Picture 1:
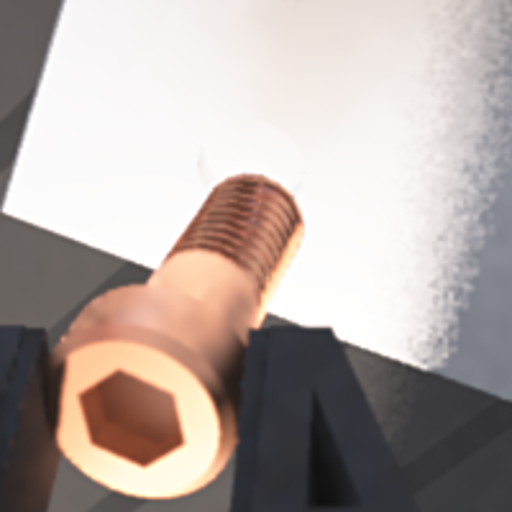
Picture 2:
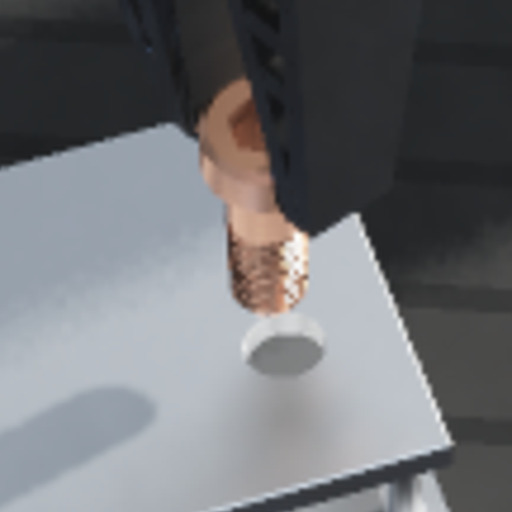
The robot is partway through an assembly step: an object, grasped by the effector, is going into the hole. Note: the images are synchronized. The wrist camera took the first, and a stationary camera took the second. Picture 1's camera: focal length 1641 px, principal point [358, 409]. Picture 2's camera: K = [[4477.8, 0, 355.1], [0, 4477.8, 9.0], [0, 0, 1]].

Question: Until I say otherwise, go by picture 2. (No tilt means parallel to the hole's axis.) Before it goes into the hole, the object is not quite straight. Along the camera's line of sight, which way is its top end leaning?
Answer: Toward the camera

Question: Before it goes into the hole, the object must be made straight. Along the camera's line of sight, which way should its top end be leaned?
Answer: Away from the camera

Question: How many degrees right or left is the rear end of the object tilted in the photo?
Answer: 3° right.

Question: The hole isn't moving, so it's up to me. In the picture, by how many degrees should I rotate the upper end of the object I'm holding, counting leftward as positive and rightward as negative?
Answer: 3°

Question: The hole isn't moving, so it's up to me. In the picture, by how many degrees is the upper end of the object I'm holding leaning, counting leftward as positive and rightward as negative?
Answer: -3°

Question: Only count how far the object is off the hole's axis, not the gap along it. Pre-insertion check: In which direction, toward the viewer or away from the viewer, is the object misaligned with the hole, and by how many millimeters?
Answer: Away from the viewer, 1.6 mm

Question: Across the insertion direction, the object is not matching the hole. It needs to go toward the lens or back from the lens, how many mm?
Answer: Toward the lens, 1.6 mm.

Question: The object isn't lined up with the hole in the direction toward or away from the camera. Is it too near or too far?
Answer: Too far

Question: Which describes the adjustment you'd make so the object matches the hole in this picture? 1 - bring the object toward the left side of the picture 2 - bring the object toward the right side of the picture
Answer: 2

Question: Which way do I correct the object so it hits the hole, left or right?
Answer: right
